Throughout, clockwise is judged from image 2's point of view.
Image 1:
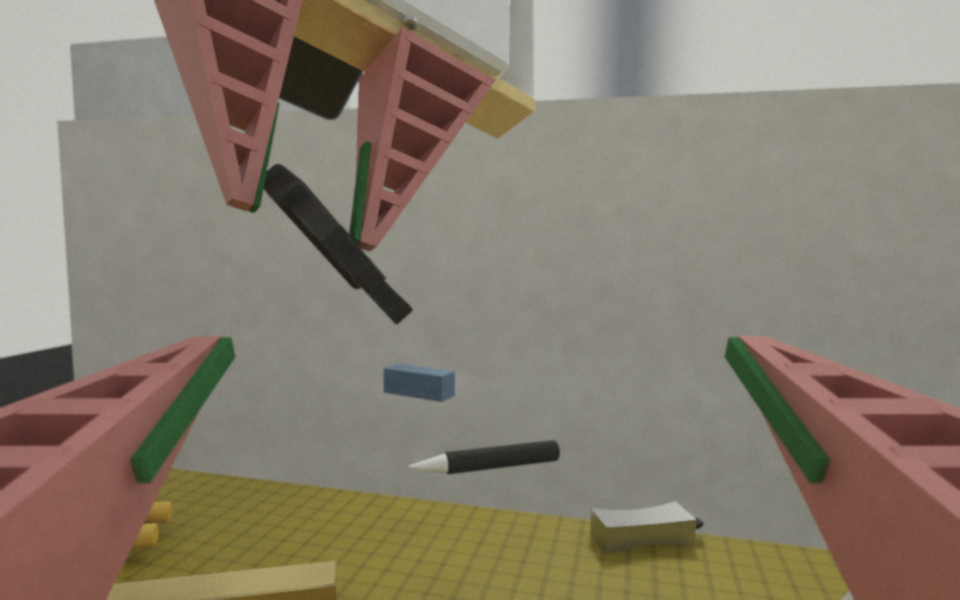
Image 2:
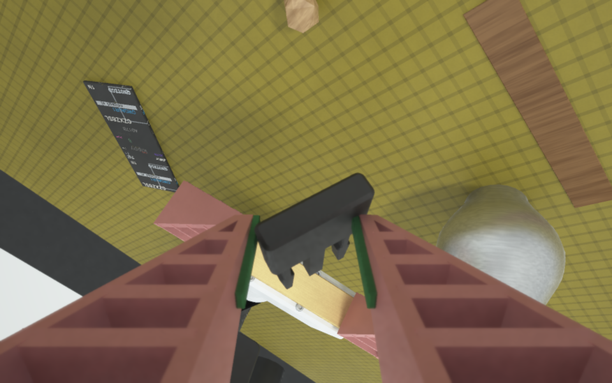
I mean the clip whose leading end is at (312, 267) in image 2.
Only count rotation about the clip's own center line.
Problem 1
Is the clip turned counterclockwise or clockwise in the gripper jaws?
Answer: counterclockwise

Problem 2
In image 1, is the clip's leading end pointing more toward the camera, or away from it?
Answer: toward
